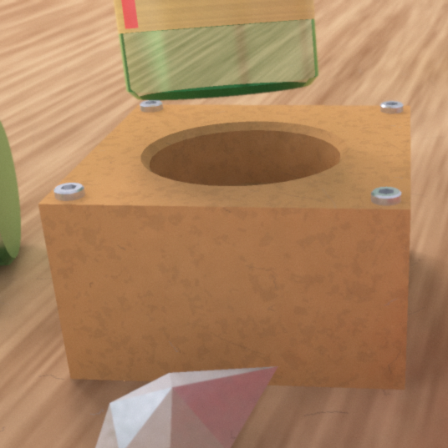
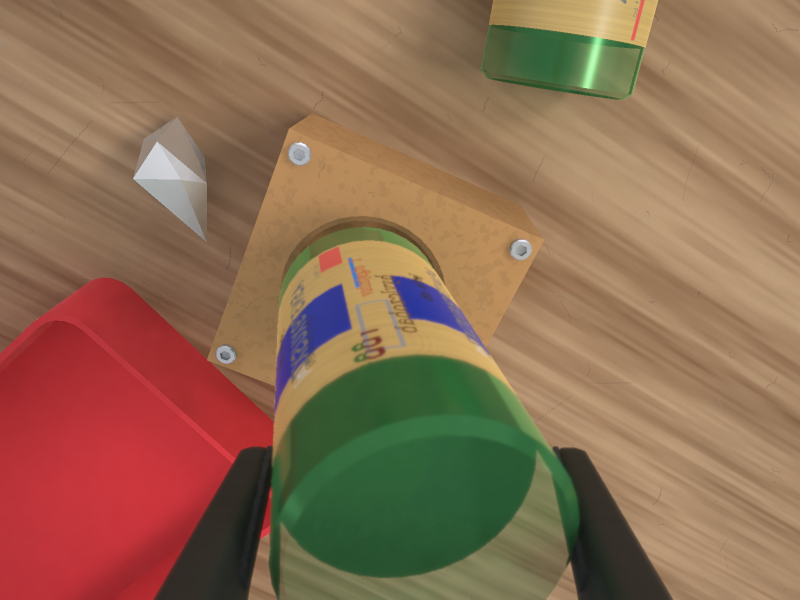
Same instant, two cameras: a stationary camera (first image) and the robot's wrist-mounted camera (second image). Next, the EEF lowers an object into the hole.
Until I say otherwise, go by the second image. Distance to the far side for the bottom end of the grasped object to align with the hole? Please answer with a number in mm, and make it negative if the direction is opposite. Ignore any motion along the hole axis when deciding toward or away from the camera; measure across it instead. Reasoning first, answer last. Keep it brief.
The second image: leading end at [360, 303], hole at [363, 296]
The first image: leading end at [224, 90], hole at [245, 150]
Let g be the gap along the axis, d the offset away from the second image's camera, and s the offset to the right in the second image
s ≈ -0.4 mm
In the second image it looks 2.0 mm out along the axis: 0.37 g + 0.93 d = 2.0
In the first image it looks 15.0 mm out along the axis: 0.95 g + 0.01 d + 0.3 s = 15.0
Solving: g = 16.0 mm, d = -4.2 mm
Answer: +4.2
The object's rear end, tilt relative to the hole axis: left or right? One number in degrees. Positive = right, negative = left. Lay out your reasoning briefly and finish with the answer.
Leading end at [360, 303]
50 mm back along its center line: [383, 386]
If it were straight, that would be at [343, 387]
The difference has a component of 39.2 px right
At about 4.45 px/mm, that's 39.2 / 4.45 = 8.8 mm
Its rear end leans asin(8.8 / 50) = 10° that way, so its leading end points left
Answer: +10
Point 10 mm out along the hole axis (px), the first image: [242, 112]
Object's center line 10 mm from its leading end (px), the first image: [219, 48]
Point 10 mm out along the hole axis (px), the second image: [360, 308]
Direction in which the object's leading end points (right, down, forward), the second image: [-0.16, -0.37, 0.91]
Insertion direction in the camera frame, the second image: [0.02, -0.37, 0.93]
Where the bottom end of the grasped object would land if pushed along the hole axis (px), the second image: [364, 284]
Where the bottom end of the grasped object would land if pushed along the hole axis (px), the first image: [228, 151]
